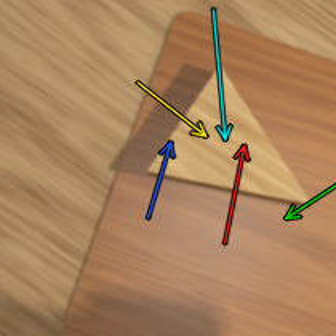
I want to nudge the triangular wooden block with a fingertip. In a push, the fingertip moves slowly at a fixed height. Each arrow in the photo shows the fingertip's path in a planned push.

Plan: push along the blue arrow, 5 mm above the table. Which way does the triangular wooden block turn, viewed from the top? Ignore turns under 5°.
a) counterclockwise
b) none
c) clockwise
c
